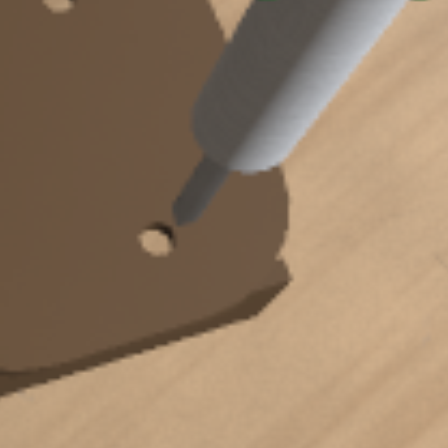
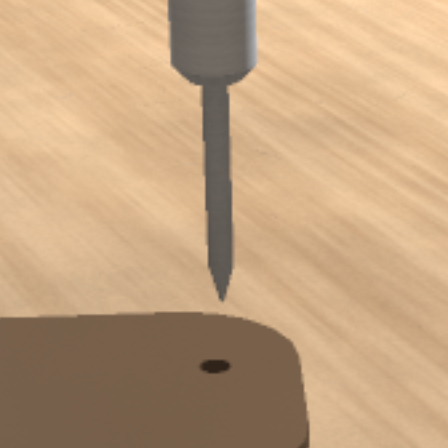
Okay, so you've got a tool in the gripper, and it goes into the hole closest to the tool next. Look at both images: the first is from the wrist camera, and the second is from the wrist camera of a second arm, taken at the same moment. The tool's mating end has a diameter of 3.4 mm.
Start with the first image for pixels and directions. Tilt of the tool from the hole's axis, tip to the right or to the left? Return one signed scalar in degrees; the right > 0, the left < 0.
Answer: 0

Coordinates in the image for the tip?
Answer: [177, 223]

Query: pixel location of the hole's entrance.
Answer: [157, 238]

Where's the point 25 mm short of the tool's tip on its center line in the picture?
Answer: [227, 148]

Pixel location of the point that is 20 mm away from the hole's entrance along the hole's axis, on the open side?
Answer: [192, 183]

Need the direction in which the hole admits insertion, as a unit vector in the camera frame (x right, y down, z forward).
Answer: [0.00, 0.29, 0.96]

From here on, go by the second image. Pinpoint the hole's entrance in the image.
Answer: [215, 366]

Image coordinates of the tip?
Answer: [222, 301]

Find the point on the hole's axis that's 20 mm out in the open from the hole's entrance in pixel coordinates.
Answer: [209, 226]

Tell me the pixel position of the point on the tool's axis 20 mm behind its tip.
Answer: [217, 156]

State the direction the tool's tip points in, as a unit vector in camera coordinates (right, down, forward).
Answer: [-0.01, 0.85, 0.53]

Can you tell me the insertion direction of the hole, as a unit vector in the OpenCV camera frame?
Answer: [0.00, 0.85, 0.53]

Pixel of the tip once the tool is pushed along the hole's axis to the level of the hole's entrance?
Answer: [224, 365]

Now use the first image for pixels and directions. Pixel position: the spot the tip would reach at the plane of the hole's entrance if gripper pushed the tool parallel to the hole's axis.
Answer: [161, 248]
